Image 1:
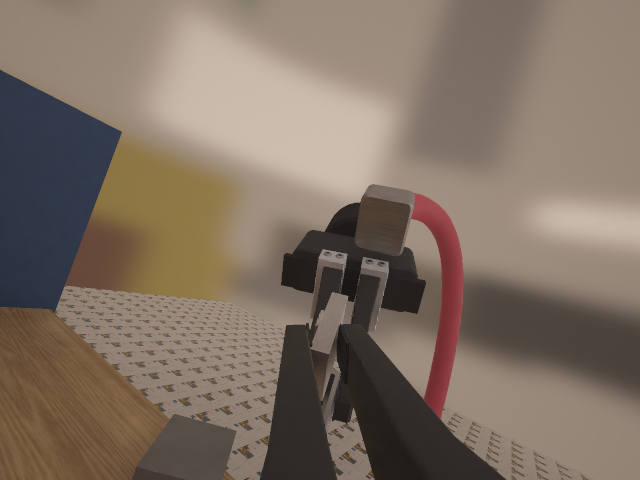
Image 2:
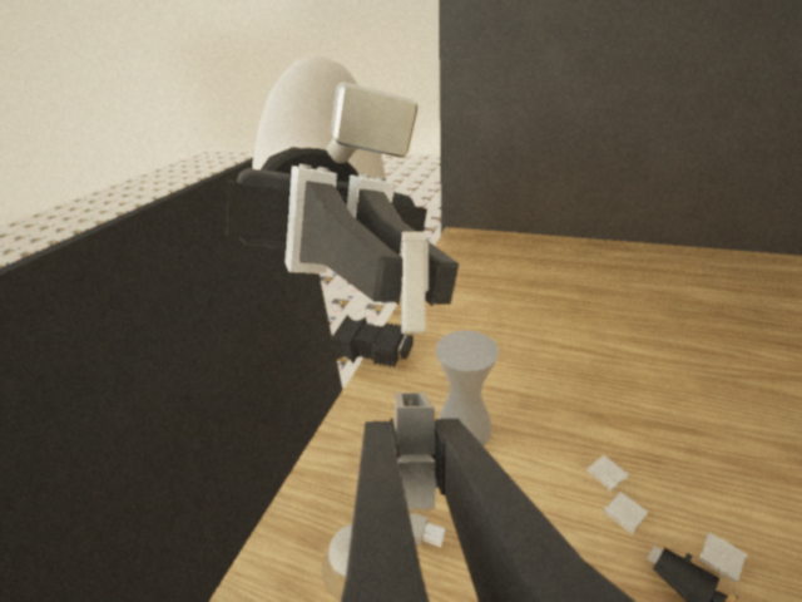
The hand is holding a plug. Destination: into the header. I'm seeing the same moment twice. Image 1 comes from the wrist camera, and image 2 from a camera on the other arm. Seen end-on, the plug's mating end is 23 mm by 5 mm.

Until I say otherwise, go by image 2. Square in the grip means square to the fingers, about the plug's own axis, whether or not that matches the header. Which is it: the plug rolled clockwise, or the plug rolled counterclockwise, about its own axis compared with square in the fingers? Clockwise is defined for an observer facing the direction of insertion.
Clockwise
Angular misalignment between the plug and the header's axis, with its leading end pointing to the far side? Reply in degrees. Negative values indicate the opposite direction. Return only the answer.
0
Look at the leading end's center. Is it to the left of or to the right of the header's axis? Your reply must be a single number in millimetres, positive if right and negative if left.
0.1
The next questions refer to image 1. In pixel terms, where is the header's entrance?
[321, 398]
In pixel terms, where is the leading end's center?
[324, 369]
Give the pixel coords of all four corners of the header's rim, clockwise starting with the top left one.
[322, 370], [335, 374], [318, 431], [304, 426]
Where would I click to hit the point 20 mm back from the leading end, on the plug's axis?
[329, 328]
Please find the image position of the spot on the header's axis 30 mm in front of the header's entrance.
[327, 344]
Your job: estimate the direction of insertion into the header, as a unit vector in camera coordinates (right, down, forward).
[-0.07, 0.83, 0.55]
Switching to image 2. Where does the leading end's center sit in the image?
[412, 332]
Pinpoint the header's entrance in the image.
[412, 399]
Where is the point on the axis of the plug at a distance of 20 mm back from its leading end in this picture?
[412, 258]
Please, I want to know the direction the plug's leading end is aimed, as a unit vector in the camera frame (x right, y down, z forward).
[0.00, 1.00, -0.07]
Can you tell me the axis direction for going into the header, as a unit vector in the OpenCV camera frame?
[0.00, 1.00, -0.07]
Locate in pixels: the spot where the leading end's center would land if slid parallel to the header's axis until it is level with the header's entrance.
[412, 399]
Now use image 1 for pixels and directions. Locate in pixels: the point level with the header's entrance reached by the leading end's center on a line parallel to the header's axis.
[320, 398]
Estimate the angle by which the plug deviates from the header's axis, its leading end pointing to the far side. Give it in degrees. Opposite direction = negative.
0
